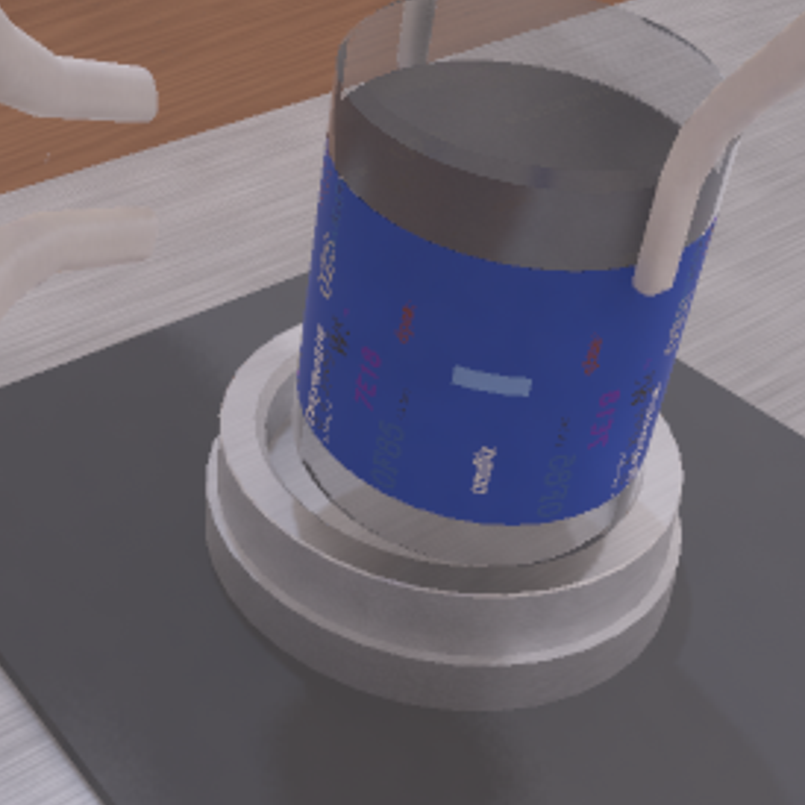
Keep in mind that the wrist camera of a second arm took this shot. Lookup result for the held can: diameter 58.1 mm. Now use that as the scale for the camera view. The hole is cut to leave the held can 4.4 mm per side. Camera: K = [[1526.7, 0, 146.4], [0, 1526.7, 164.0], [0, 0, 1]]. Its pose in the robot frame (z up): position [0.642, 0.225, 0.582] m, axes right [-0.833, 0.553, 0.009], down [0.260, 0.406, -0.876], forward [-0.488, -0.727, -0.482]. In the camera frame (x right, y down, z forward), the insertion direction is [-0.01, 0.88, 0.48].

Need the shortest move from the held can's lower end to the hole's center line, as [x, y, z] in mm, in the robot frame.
[-11.4, -13.8, 0.0]
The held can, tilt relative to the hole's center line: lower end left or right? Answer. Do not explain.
Left
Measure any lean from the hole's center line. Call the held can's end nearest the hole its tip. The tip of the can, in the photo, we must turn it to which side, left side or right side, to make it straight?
right
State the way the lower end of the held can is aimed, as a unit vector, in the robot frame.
[-0.01, -0.08, -1.00]
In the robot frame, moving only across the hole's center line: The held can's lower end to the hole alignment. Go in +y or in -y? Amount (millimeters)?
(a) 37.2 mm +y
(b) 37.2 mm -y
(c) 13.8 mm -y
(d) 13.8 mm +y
c
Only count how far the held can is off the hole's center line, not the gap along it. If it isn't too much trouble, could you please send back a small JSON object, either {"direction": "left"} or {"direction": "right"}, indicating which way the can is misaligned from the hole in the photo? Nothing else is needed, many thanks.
{"direction": "right"}
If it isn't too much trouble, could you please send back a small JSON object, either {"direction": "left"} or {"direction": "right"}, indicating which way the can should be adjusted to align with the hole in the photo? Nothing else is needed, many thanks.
{"direction": "left"}
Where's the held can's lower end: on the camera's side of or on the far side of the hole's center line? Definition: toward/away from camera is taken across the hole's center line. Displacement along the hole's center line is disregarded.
Camera's side
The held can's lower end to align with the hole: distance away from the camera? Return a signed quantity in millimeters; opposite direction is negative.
17.7
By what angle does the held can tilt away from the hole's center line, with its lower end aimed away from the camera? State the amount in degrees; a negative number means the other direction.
4
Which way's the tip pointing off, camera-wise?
Away from the camera.
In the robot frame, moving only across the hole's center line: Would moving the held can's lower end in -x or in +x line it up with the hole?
-x
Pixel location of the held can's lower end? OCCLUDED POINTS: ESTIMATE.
(460, 445)
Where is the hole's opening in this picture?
(446, 430)
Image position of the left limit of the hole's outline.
(268, 401)
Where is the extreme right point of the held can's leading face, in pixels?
(621, 478)
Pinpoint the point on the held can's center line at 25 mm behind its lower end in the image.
(483, 331)
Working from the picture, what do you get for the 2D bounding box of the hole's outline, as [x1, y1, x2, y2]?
[265, 327, 632, 557]
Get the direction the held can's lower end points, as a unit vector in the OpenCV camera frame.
[-0.04, 0.84, 0.54]
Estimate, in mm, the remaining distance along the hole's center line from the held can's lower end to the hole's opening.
11.1 mm
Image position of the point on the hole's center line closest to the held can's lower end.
(452, 382)
